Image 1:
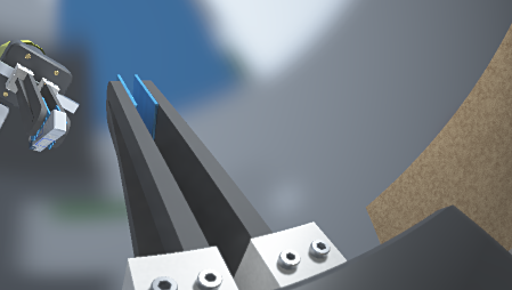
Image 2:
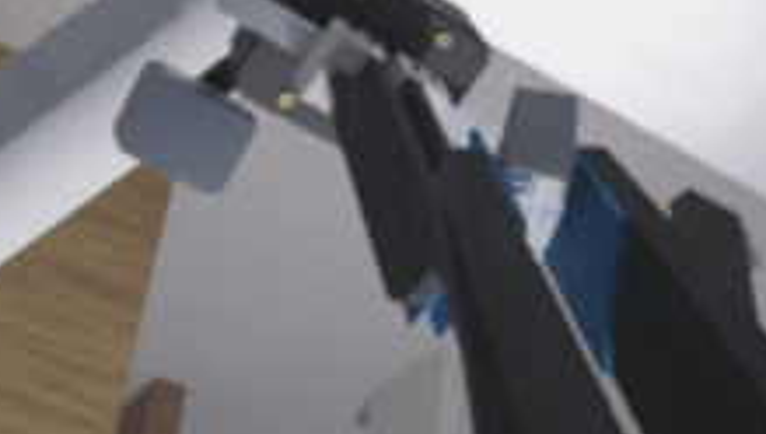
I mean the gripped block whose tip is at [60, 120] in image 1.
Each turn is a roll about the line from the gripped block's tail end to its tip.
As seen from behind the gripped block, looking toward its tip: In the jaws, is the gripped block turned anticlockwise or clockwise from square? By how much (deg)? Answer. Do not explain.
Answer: 13° clockwise
